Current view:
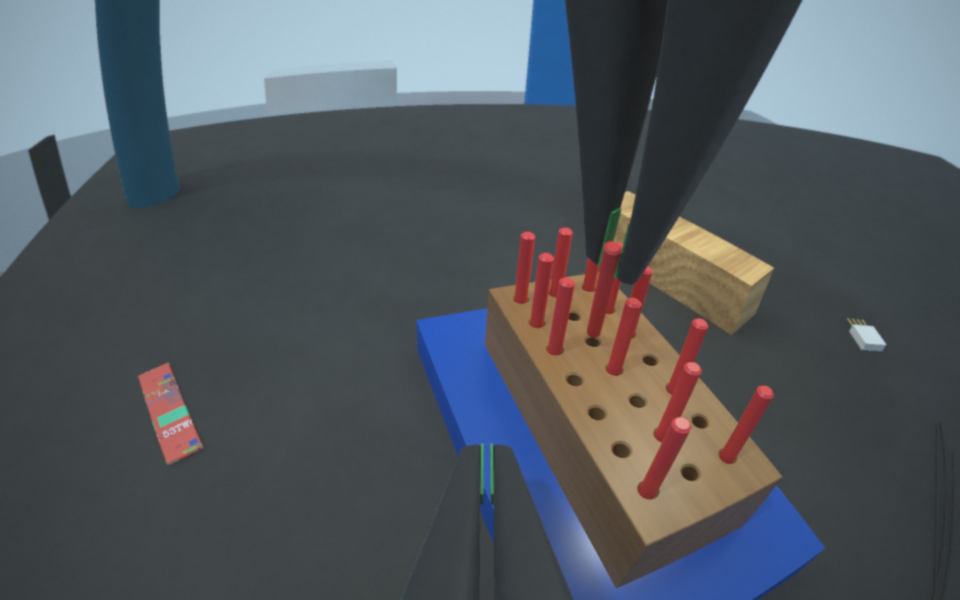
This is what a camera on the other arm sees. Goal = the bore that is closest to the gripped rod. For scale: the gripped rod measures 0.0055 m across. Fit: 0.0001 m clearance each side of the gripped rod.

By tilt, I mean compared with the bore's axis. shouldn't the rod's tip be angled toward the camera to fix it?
yes
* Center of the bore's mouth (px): (592, 341)
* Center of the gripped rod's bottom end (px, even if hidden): (593, 332)
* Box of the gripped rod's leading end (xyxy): [588, 328, 598, 337]
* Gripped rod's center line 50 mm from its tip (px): (613, 248)
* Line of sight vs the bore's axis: 51°
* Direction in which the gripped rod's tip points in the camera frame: [0.05, 0.56, 0.83]
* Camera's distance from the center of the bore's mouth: 19.7 cm
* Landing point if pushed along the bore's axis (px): (591, 342)
